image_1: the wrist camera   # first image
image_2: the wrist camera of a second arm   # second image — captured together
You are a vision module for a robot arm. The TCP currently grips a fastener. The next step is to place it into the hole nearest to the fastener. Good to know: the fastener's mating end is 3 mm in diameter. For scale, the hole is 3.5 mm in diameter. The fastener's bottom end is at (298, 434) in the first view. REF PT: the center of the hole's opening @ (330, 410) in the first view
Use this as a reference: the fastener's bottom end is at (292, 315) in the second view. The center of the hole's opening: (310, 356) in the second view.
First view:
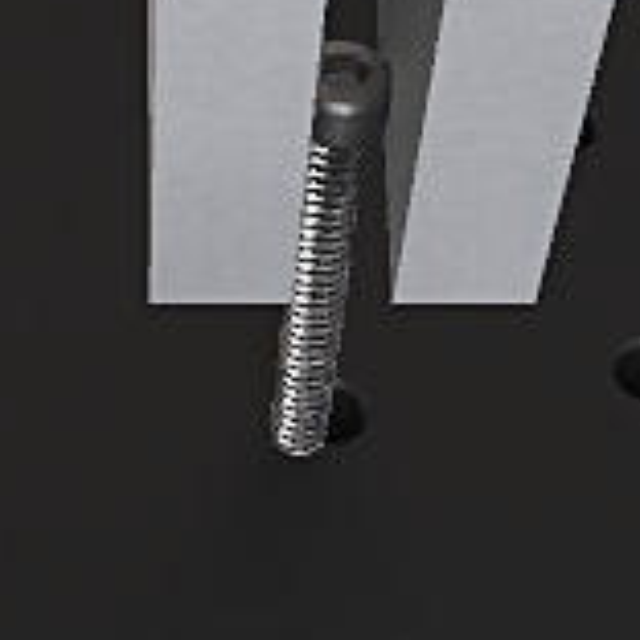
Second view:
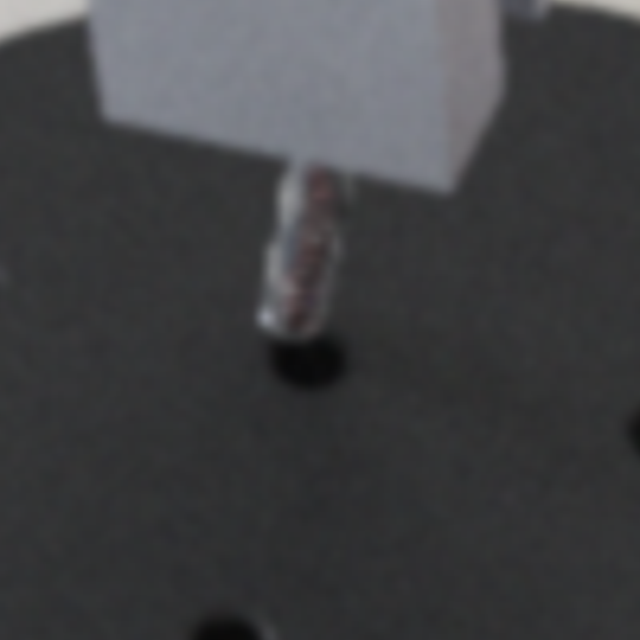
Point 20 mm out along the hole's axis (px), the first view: (361, 168)
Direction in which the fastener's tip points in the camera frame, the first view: [-0.03, 0.70, 0.72]
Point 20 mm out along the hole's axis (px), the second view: (344, 76)
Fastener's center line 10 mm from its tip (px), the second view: (317, 186)
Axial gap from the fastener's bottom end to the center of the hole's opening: 0 mm
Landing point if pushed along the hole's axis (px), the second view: (291, 318)
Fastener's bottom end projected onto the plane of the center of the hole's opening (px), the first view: (297, 437)

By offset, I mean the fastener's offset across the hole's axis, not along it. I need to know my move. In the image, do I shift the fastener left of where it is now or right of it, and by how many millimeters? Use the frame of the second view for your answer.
Right of it, 1 mm

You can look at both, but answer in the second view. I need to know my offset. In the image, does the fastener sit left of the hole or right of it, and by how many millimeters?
Left of it, 1 mm

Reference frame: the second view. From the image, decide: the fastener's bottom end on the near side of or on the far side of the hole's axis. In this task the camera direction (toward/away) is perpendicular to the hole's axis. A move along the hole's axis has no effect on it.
Far side

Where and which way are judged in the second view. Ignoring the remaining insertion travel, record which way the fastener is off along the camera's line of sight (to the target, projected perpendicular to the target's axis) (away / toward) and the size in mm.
Away, 2 mm

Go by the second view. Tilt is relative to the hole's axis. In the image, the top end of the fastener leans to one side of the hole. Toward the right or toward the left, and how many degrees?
Toward the right, 3°

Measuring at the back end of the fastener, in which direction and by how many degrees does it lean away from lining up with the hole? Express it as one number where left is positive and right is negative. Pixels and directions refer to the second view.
-3°
